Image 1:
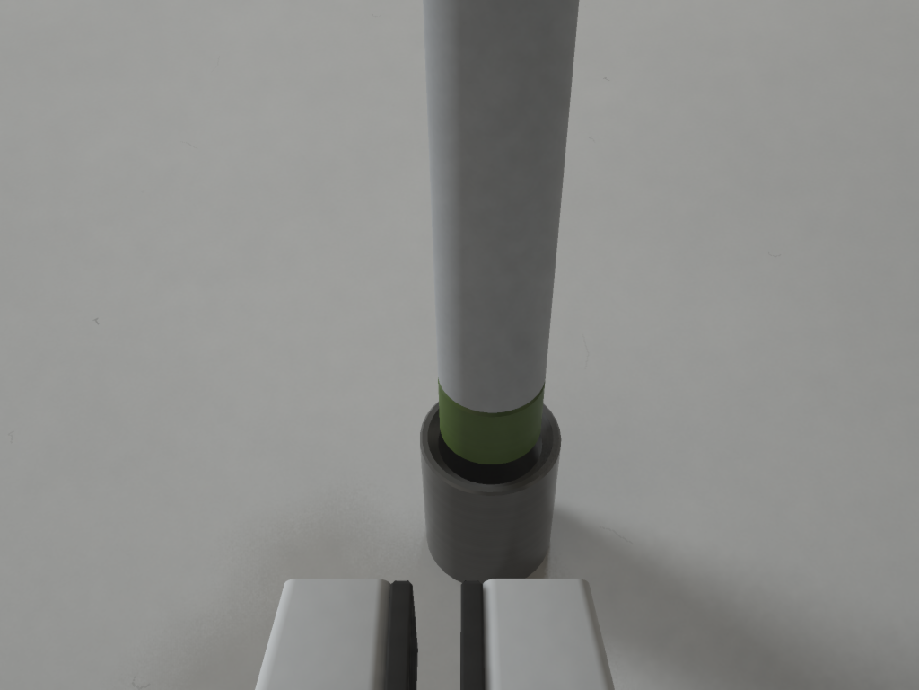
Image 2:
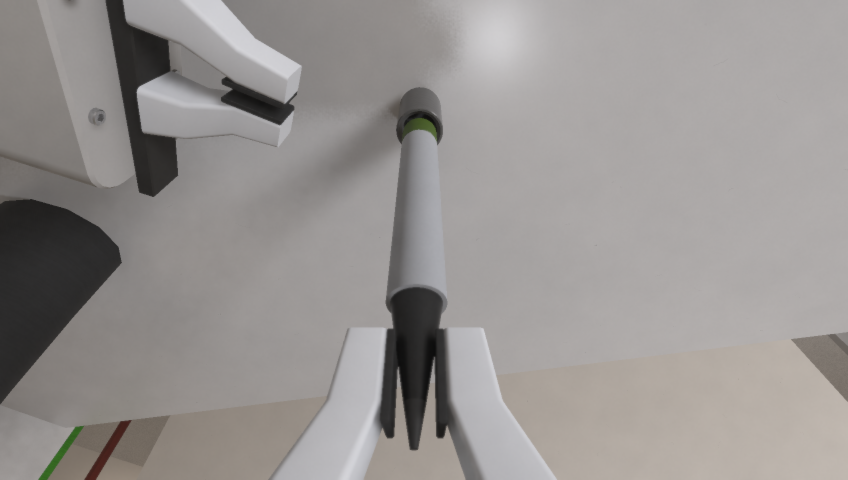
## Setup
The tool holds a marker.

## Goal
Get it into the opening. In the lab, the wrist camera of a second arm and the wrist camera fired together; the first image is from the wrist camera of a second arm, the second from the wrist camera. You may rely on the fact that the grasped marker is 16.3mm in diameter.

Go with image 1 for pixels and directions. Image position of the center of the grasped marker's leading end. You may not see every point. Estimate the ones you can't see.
[490, 427]
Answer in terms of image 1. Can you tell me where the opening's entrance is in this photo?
[490, 435]
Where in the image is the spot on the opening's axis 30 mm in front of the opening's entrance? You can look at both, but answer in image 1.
[493, 300]
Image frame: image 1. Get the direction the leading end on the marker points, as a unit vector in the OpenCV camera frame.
[0.01, 0.70, 0.72]
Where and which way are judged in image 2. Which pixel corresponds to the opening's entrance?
[419, 131]
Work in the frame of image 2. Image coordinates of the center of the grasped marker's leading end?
[419, 133]
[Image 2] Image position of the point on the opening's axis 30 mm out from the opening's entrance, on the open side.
[419, 162]
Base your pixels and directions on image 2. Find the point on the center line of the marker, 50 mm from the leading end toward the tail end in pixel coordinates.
[418, 192]
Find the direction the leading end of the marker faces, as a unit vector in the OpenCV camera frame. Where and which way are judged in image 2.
[0.00, -0.68, 0.73]
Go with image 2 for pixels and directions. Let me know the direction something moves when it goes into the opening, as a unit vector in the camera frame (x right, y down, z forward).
[0.00, -0.68, 0.74]
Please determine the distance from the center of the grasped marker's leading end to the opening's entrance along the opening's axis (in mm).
2 mm
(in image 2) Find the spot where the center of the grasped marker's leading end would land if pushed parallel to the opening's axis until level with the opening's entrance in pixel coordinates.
[419, 131]
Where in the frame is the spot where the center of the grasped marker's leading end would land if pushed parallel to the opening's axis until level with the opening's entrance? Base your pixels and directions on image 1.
[490, 435]
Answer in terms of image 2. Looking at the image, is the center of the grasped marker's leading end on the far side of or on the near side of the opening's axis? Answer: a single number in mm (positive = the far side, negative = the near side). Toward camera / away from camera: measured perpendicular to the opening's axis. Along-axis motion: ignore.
0
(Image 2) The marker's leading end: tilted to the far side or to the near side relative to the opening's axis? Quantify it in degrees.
0°
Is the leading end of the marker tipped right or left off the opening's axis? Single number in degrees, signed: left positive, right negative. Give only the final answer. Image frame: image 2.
0
